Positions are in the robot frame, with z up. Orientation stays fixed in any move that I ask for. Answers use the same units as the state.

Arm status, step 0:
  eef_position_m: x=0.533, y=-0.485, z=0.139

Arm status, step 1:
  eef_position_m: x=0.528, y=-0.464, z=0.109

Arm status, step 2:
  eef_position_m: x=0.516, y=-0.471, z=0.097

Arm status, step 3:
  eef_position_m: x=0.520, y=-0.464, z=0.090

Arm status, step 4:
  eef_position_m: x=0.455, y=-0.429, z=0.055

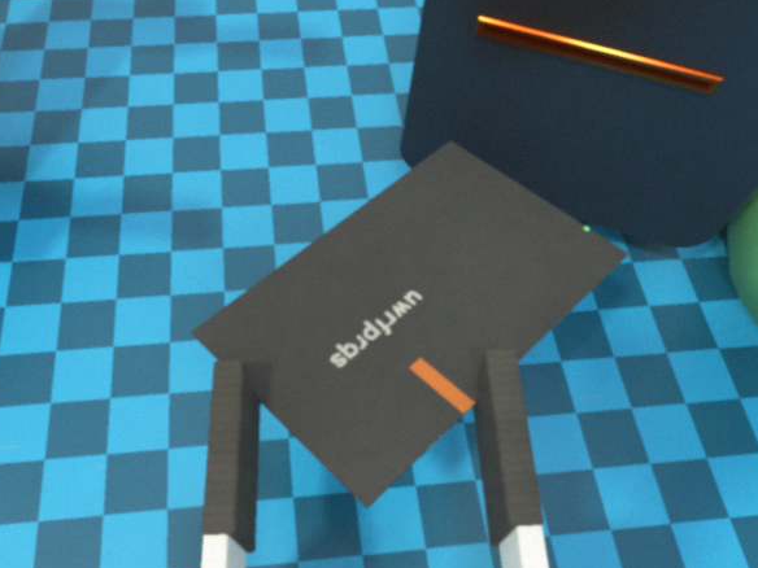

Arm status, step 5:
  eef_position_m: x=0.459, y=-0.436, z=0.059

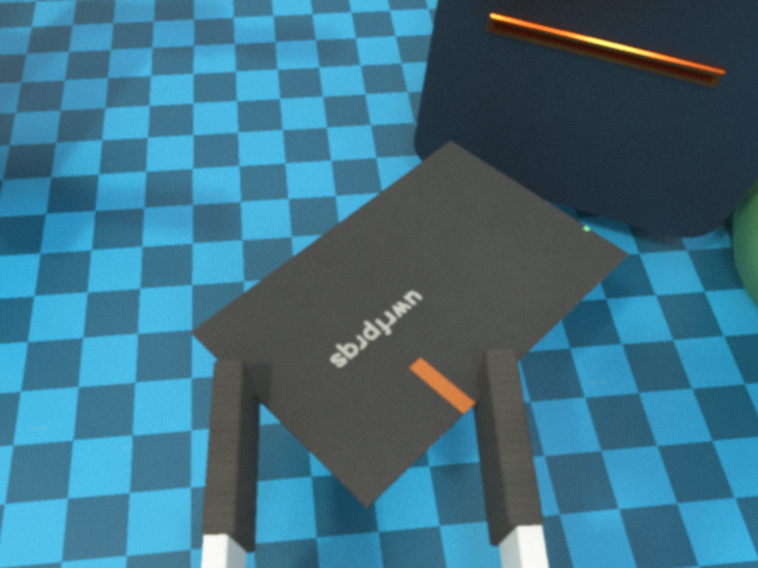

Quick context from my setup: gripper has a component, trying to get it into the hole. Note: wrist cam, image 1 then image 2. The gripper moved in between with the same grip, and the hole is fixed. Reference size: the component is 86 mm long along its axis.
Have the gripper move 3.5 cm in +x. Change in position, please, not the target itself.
x=0.035, y=0.000, z=0.000
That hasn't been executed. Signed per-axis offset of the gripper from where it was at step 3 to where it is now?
x=-0.061, y=0.028, z=-0.031
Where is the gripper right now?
x=0.459, y=-0.436, z=0.059
